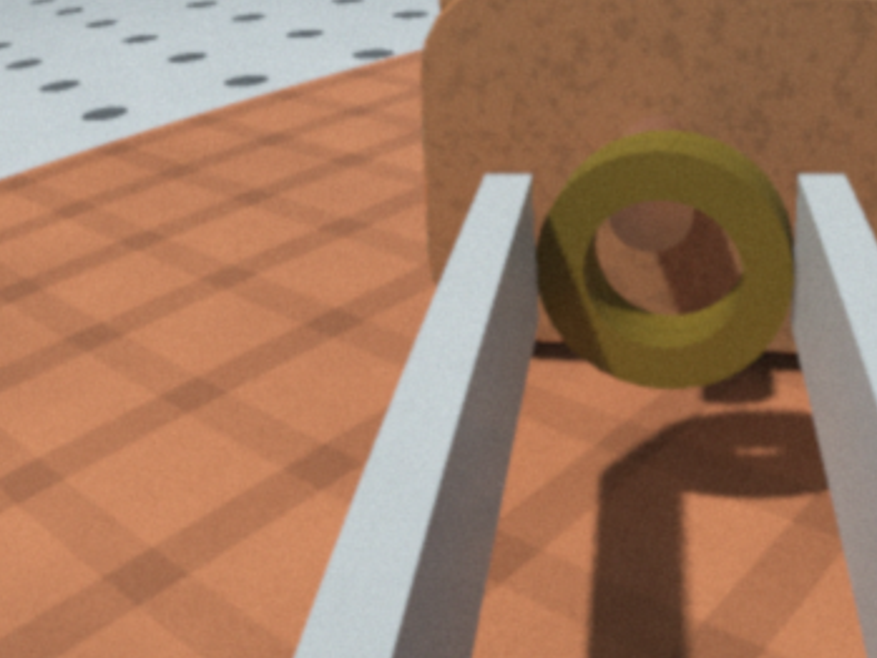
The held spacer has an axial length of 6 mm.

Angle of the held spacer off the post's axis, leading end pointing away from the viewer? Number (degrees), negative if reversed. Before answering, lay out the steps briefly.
If it were straight, the held spacer would be seen about 23° from end-on
It's seen about 23° from end-on
Its tail end leans 23 - 23 = 0°
Answer: 0

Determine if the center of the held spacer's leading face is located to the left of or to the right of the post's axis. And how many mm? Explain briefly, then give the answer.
Leading end at (670, 247), post at (650, 212)
Gap along the axis ≈ 8.5 mm
Pushed straight on, it lands at (672, 213)
Its miss has a component of 22.5 px to the right
Scale that way ≈ 10.14 px/mm
Offset = 22.5 / 10.14 = 2.2 mm
Answer: 2.2 mm right

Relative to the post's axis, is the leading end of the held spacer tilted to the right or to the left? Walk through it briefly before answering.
Leading end at (670, 247)
10 mm back along its center line: (657, 293)
If it were straight, that would be at (667, 294)
The difference has a component of 10.3 px to the left
At about 12.04 px/mm, that's 10.3 / 12.04 = 0.9 mm
Its tail end leans asin(0.9 / 10) = 5° that way, so its leading end points to the right
Answer: right

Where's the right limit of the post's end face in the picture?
(693, 216)

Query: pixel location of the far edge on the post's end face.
(647, 252)

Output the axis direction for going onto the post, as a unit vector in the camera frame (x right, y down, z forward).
[0.04, -0.41, 0.91]

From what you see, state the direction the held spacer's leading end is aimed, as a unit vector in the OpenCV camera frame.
[0.12, -0.40, 0.91]
